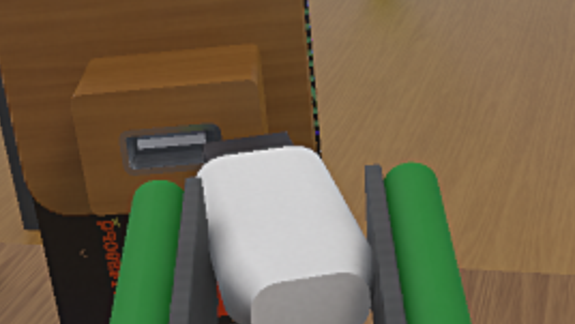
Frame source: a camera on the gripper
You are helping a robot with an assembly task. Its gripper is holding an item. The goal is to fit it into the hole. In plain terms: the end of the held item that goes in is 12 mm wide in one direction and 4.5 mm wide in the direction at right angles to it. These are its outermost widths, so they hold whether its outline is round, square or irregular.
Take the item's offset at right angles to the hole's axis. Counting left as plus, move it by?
10.2 mm
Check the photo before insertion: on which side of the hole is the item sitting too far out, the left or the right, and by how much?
The right, 10.2 mm
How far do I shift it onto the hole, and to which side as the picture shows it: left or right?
10.2 mm to the left
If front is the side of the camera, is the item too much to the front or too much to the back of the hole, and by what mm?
Too much to the front, 2.3 mm.
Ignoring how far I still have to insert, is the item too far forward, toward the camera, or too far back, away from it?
It's too far forward.
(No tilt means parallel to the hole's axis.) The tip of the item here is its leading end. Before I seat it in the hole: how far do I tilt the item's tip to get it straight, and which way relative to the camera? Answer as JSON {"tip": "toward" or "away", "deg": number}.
{"tip": "toward", "deg": 3}
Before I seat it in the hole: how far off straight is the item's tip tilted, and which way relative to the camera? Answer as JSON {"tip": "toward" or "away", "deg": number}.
{"tip": "away", "deg": 3}
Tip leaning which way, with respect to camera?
Away from the camera.
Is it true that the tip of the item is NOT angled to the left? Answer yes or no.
no
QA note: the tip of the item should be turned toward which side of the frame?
Right
